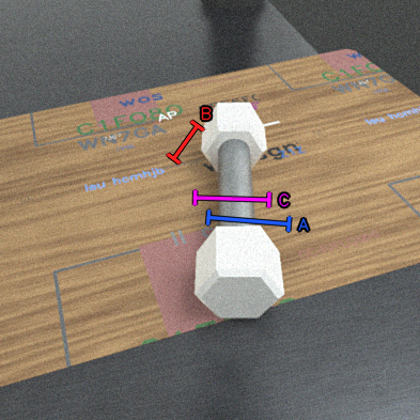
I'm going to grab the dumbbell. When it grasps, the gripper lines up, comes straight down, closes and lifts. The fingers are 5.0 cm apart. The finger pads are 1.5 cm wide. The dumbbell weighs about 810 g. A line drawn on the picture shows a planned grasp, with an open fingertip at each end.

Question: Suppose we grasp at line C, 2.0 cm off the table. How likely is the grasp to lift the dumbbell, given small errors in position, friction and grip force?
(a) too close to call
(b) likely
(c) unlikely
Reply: b
